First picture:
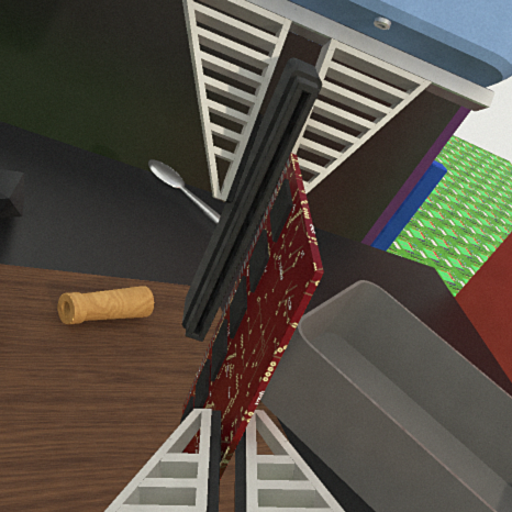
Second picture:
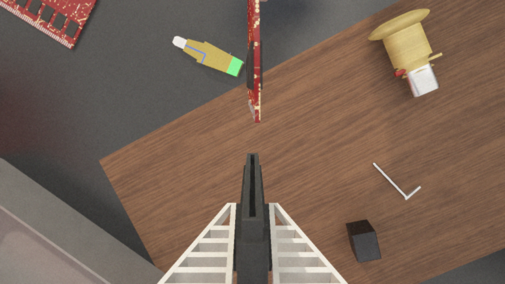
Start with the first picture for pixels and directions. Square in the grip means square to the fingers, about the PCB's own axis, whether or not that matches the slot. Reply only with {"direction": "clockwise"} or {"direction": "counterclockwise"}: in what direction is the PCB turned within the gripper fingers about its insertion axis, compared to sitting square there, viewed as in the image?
{"direction": "clockwise"}
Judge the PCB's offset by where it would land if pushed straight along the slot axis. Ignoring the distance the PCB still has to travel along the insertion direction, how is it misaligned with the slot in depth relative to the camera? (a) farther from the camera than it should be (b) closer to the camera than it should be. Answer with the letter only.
a
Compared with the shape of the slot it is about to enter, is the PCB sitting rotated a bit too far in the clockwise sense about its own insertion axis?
No
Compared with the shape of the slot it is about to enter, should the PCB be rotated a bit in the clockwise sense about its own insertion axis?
Yes
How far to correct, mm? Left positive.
-4 mm
